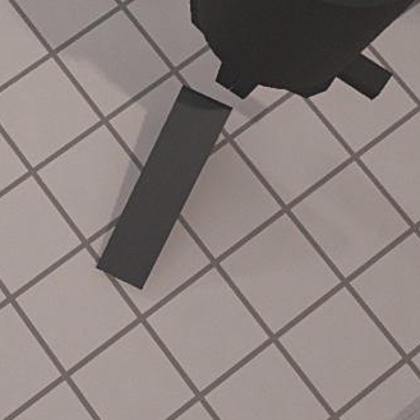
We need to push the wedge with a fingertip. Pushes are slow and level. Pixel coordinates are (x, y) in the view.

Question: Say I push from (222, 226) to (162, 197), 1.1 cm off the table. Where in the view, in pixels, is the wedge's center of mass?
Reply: (170, 171)

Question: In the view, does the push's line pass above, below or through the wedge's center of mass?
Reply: Below it

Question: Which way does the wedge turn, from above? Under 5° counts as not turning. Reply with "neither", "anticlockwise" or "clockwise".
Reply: clockwise
